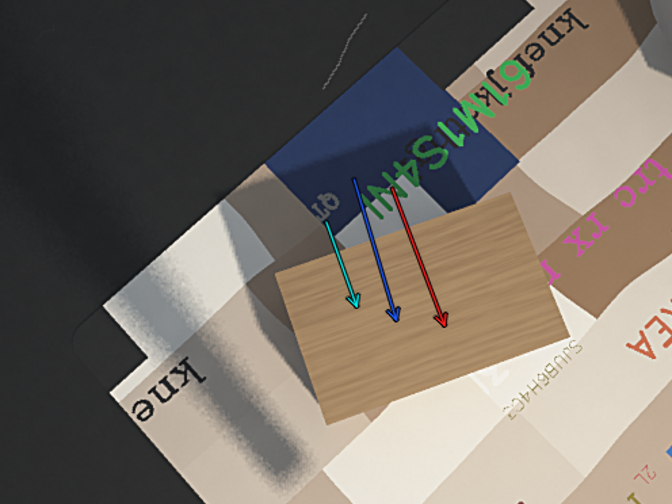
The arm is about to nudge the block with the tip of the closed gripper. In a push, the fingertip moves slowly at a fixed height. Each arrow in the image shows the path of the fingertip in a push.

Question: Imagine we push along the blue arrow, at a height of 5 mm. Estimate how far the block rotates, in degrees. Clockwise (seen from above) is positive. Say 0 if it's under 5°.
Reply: -19
